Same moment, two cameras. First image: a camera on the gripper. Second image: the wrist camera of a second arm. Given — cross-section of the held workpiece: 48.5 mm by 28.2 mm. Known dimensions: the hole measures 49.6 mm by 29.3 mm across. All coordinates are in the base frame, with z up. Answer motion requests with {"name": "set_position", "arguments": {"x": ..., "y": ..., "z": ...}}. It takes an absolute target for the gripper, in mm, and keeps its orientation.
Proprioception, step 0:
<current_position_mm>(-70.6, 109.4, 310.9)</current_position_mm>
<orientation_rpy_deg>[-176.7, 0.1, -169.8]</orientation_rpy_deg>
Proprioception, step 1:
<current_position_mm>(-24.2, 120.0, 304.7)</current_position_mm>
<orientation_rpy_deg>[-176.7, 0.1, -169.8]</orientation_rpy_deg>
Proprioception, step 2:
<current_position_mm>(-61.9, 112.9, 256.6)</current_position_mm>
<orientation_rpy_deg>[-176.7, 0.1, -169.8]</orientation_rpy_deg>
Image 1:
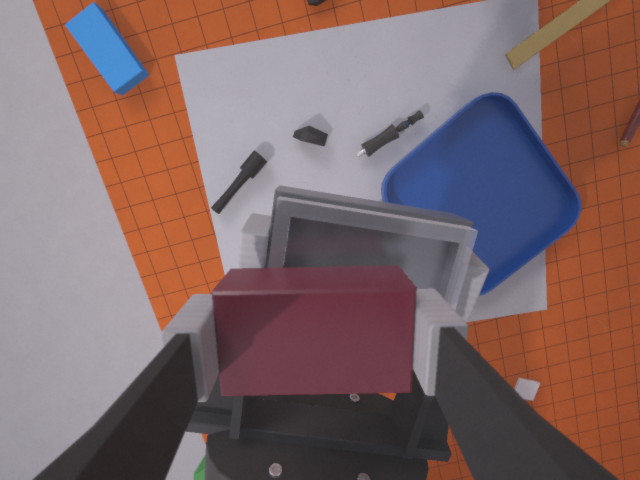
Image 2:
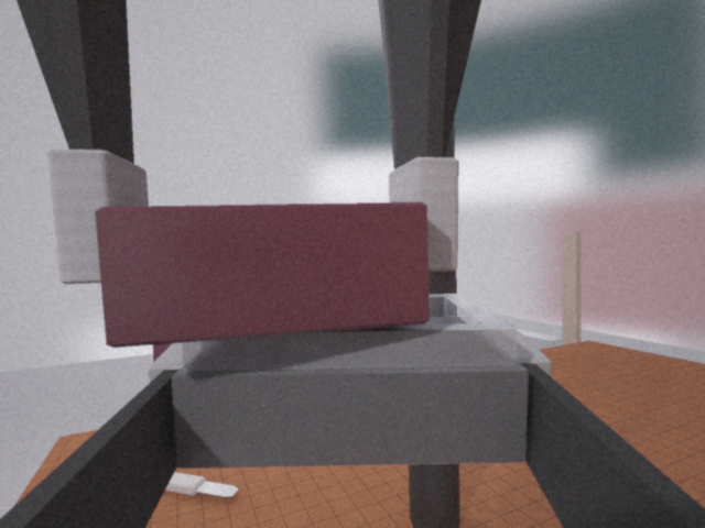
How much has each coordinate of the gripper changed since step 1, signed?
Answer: (-37.7, -7.1, -48.1)
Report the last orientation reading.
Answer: [-176.7, 0.1, -169.8]
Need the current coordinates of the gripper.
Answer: (-61.9, 112.9, 256.6)
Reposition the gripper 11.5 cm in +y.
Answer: {"name": "set_position", "arguments": {"x": -61.9, "y": 227.9, "z": 256.6}}
